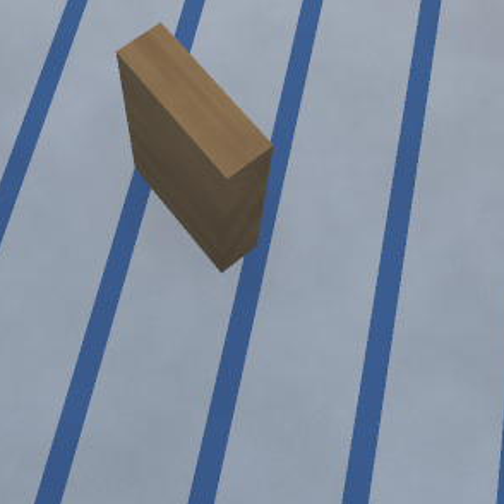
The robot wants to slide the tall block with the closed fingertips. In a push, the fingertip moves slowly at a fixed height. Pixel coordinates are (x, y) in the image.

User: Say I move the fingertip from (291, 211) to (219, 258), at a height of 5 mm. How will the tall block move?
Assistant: It slides, and turns clockwise by about 40° (seen from above).
